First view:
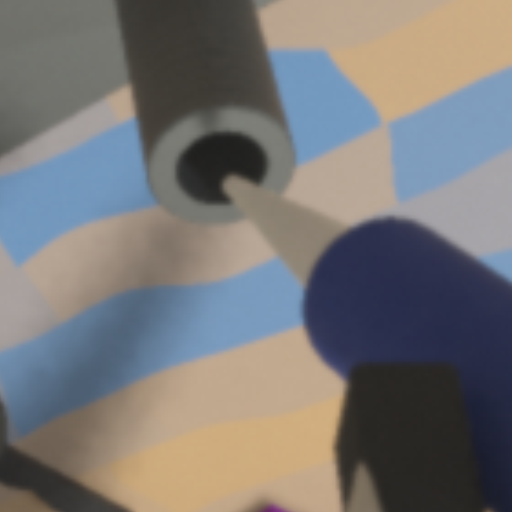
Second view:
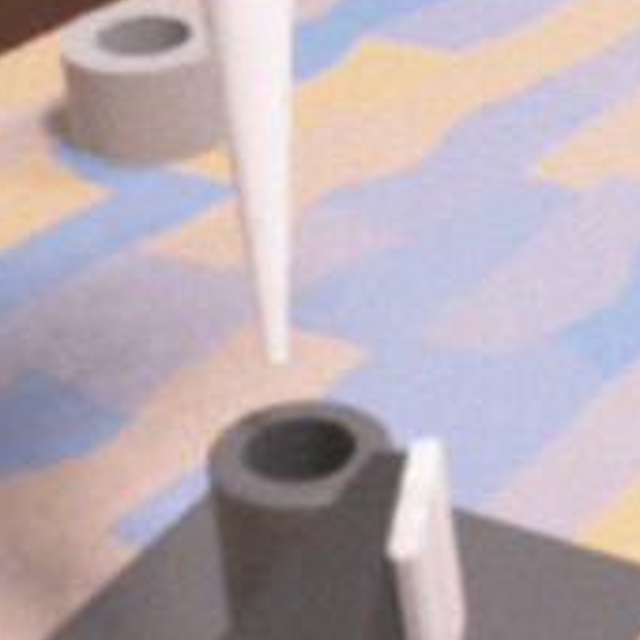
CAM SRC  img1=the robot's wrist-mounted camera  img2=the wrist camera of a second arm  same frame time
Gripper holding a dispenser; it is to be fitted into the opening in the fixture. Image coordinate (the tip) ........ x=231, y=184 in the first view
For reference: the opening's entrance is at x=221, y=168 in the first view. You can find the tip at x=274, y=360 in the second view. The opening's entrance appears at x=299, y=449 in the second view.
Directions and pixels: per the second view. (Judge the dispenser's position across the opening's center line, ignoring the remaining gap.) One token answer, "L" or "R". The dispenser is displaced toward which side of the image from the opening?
L
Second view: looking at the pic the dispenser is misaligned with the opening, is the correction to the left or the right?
to the right
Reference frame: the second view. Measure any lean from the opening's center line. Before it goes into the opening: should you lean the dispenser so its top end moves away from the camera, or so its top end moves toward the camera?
toward
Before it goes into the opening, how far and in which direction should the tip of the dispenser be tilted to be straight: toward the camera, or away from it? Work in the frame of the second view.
25° away from the camera
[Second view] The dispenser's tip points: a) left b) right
a
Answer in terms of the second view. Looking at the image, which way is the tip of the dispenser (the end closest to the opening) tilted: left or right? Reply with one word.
left
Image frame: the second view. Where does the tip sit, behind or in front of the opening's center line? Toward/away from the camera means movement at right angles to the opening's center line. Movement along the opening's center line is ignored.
behind
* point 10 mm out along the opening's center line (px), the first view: x=233, y=221
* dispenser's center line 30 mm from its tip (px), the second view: x=249, y=47
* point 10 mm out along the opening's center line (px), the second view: x=290, y=363
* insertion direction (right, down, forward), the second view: [0.02, 0.83, 0.56]
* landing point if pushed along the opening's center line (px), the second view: x=282, y=430
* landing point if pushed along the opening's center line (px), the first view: x=222, y=142
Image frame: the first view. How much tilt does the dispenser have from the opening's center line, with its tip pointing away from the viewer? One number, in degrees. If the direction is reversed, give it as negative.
21
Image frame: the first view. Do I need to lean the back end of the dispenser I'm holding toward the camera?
No.
